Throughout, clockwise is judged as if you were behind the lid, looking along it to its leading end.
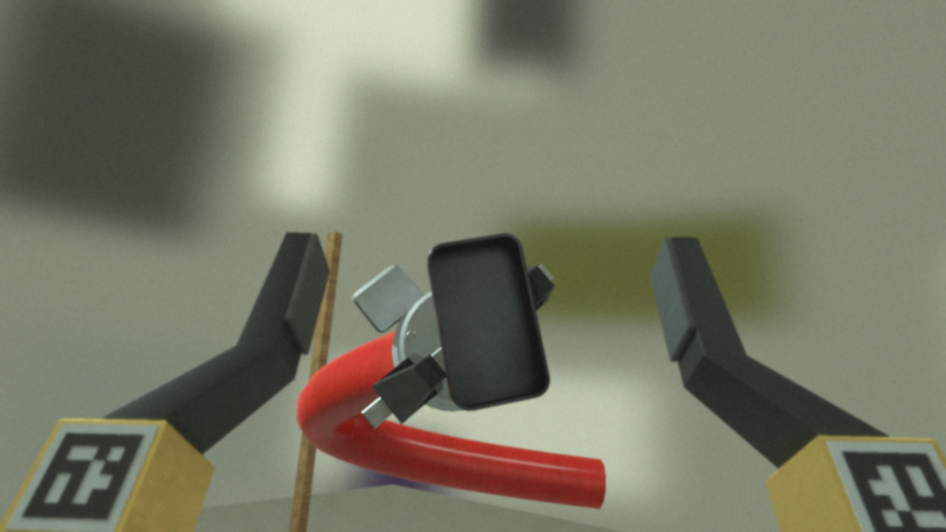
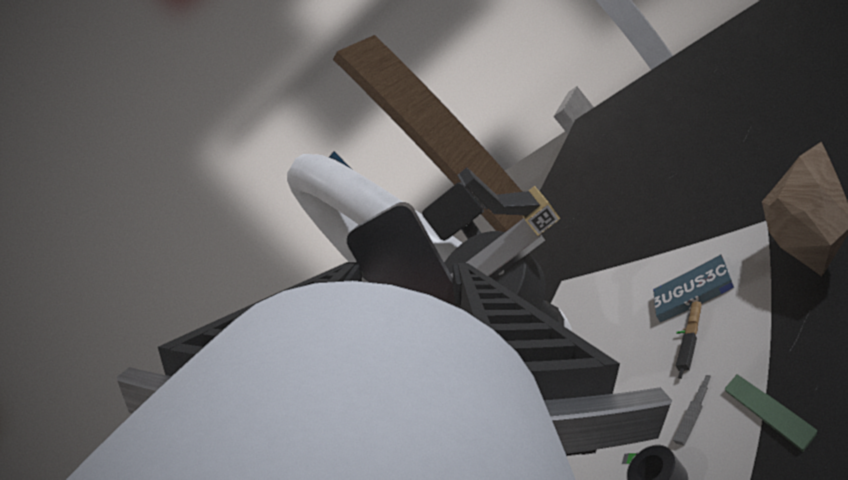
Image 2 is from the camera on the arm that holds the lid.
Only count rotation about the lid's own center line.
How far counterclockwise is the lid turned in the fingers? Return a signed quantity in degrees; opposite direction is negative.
+29
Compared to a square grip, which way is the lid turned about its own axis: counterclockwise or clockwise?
counterclockwise
